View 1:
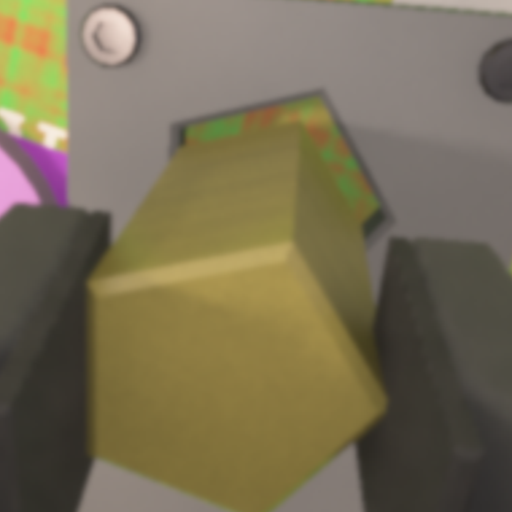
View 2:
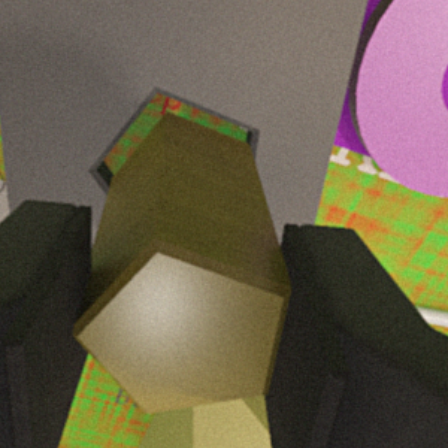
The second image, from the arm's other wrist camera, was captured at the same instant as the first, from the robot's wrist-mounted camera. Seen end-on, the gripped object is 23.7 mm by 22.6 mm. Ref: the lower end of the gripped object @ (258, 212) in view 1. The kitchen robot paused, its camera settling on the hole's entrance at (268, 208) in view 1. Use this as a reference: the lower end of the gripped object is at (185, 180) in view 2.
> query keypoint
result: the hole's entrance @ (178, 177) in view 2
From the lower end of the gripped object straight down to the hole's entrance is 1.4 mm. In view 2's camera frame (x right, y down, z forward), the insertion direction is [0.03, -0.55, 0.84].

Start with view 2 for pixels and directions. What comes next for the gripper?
It's lined up and straight, so guide it straight in.
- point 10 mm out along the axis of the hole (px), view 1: (263, 234)
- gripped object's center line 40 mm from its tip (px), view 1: (226, 366)
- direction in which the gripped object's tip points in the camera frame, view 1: [0.11, -0.42, 0.90]
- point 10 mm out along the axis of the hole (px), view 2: (178, 201)
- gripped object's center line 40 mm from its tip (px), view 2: (185, 319)
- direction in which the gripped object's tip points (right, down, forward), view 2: [0.03, -0.55, 0.84]
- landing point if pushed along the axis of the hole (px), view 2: (185, 176)
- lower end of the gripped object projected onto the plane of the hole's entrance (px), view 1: (259, 209)
